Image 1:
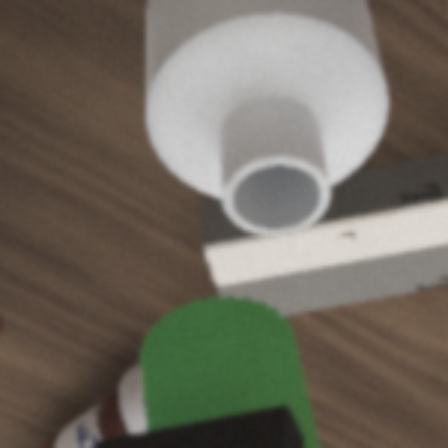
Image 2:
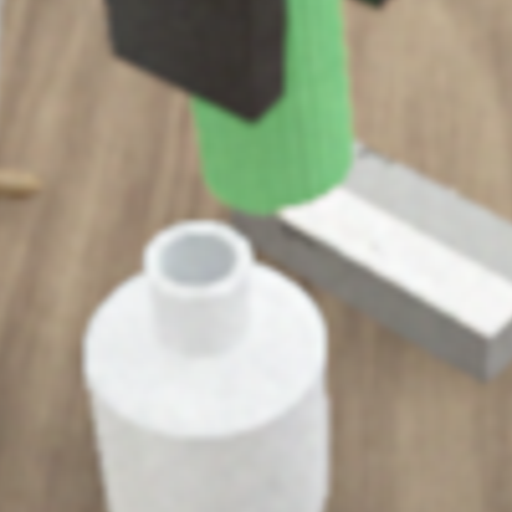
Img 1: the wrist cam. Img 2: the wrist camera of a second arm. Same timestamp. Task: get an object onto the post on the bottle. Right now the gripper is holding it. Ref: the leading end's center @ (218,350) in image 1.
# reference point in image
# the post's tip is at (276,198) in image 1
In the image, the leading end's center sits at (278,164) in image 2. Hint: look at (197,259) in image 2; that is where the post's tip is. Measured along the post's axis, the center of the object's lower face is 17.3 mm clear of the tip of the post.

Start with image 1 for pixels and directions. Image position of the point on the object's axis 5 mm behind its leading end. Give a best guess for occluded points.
(223,384)
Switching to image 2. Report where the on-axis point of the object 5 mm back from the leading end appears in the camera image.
(274,130)
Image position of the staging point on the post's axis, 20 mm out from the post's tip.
(187,137)
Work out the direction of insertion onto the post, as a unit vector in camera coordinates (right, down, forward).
[0.03, 0.66, 0.75]
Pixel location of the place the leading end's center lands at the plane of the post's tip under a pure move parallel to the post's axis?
(281,268)
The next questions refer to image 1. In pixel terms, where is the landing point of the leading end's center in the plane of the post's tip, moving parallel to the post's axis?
(212,243)
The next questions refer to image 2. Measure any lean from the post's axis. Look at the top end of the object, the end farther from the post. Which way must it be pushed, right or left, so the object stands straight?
Right
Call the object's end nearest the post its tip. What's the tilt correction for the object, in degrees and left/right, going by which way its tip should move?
4° left
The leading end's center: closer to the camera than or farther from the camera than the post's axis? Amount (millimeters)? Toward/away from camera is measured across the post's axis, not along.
Closer, 2.5 mm
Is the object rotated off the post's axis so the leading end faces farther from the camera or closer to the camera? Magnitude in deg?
Closer, 3°
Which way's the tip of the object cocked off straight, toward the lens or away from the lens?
Toward
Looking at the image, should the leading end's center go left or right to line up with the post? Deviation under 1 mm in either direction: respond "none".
Left
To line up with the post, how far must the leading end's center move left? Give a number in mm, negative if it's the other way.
+10.6
